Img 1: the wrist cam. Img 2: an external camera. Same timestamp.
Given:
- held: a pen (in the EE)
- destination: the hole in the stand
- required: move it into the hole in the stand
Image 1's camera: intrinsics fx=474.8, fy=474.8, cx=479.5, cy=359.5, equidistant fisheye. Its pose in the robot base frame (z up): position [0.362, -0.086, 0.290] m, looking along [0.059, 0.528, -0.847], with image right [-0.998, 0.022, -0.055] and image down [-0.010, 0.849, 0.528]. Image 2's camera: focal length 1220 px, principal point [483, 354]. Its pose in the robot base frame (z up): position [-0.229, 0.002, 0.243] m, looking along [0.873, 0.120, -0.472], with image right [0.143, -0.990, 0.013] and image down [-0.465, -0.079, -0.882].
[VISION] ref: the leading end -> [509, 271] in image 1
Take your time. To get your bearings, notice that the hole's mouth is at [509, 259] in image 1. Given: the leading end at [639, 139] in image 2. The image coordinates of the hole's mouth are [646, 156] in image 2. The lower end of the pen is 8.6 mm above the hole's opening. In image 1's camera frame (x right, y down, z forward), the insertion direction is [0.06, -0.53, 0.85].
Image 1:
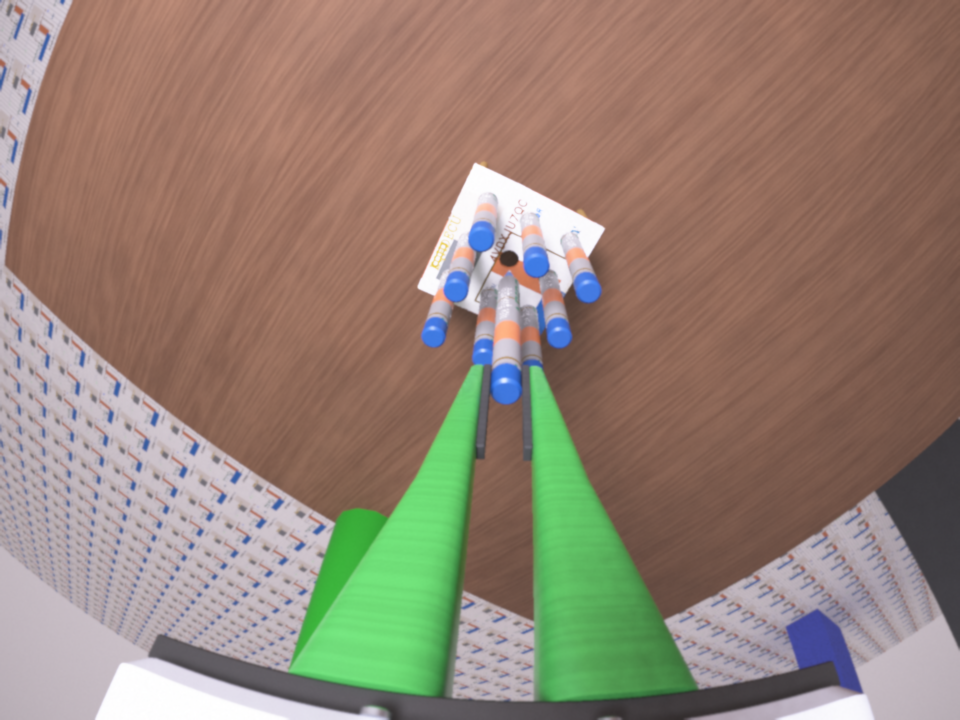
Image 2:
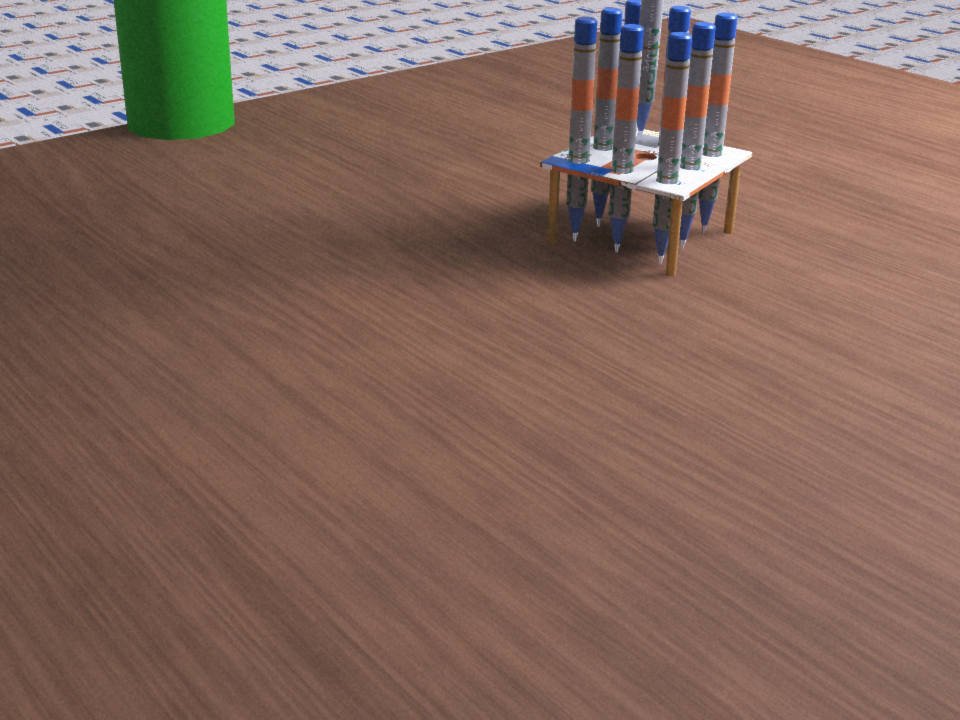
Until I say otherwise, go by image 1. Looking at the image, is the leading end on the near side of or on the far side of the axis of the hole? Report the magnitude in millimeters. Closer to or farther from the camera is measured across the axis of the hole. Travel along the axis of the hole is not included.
3.7 mm to the far side
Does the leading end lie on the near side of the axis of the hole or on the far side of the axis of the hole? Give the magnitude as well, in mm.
3.7 mm to the far side
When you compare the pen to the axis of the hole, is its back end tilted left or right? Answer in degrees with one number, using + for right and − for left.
0
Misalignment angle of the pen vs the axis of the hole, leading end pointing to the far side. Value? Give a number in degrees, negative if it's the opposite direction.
1
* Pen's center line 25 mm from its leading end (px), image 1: [508, 289]
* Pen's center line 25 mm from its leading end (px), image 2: [644, 90]
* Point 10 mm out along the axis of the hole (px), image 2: [647, 137]
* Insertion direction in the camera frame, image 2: [-0.01, 0.88, 0.47]
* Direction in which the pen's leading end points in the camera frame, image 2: [-0.03, 0.88, 0.47]
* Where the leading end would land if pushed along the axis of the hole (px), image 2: [638, 156]
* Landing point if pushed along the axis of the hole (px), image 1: [509, 265]
